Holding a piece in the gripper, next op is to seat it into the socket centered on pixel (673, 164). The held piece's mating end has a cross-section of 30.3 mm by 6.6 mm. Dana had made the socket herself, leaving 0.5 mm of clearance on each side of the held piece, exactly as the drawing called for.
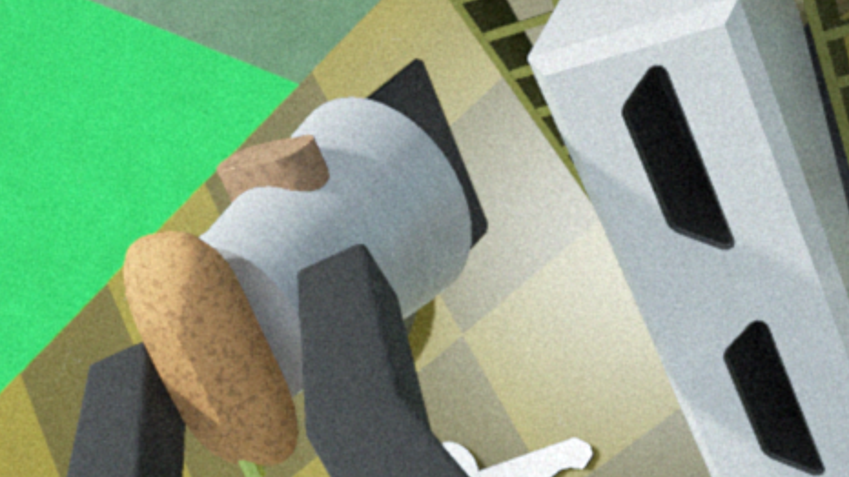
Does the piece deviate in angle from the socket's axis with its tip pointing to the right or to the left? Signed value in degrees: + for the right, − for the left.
+11.5
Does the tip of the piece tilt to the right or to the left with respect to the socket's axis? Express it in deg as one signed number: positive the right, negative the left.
+11.5
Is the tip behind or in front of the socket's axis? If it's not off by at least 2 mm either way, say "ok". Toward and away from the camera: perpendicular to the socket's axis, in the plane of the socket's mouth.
behind
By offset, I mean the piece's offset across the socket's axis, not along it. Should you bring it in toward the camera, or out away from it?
In toward the camera
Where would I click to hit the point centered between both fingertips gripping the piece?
(240,334)
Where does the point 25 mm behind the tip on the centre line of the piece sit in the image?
(356,222)
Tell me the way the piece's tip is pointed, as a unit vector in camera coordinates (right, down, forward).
[0.58, -0.52, 0.63]
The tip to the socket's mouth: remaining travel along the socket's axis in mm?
2.8 mm
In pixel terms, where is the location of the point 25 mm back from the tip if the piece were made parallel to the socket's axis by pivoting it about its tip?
(387,235)
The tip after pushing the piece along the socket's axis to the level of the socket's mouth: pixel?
(446,138)
